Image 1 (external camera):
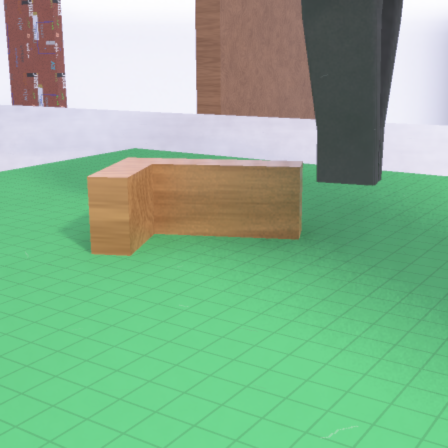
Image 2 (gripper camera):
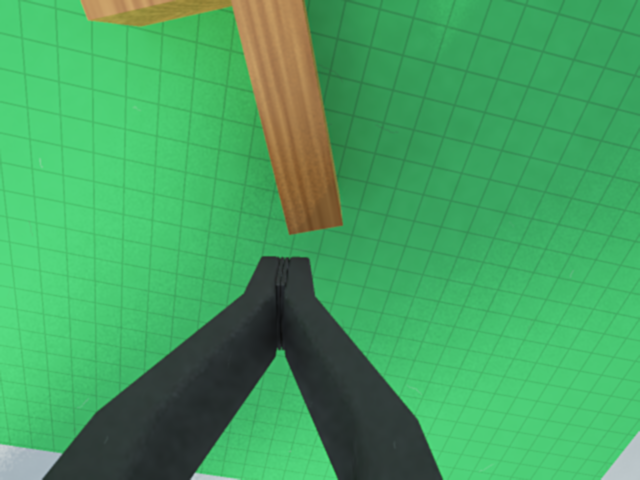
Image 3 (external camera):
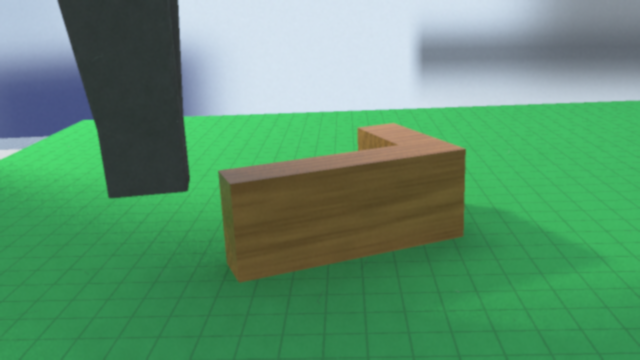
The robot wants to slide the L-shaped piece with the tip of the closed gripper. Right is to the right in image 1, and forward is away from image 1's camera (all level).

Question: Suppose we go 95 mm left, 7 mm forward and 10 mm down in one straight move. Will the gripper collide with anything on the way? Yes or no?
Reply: Yes
